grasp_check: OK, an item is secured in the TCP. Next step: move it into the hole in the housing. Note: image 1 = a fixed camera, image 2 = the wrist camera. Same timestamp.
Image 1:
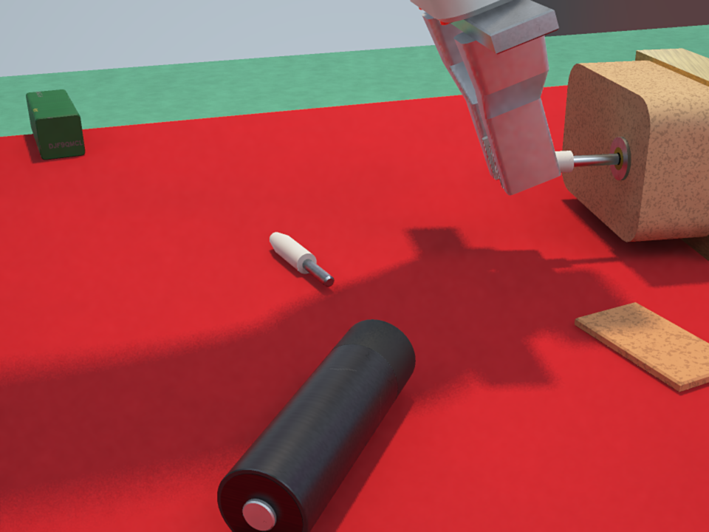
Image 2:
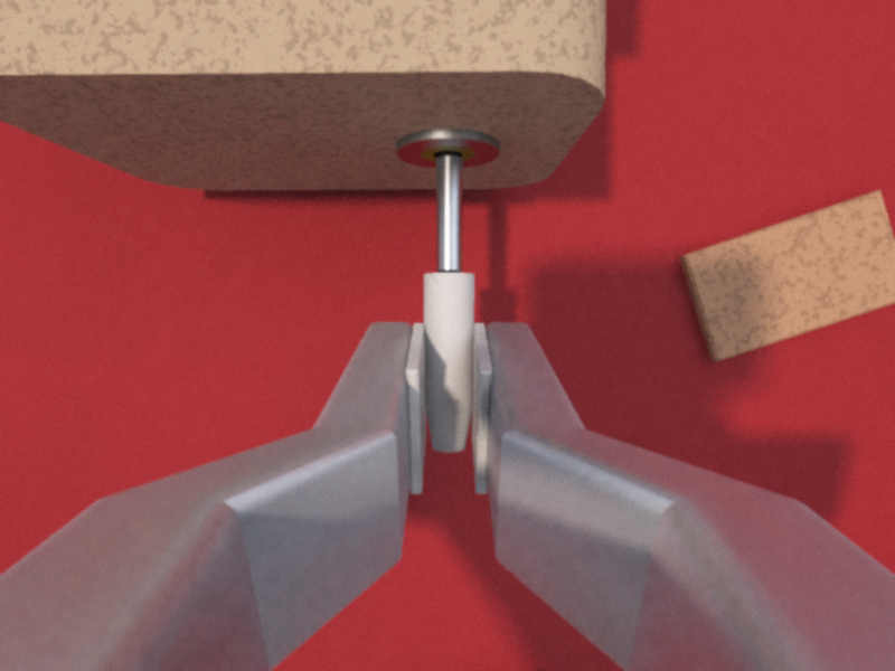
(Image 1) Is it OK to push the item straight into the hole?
Yes. It's lined up and straight, so slide it straight in.
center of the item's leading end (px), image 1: (618, 158)
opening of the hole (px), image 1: (618, 158)
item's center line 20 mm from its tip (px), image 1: (564, 161)
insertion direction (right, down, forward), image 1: [0.99, -0.07, 0.12]
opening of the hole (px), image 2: (447, 154)
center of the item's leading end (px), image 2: (449, 155)
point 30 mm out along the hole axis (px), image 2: (449, 350)
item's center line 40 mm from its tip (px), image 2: (448, 415)
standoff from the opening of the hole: 0.2 mm
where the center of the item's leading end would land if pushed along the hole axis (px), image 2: (449, 154)
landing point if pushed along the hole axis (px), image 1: (618, 158)
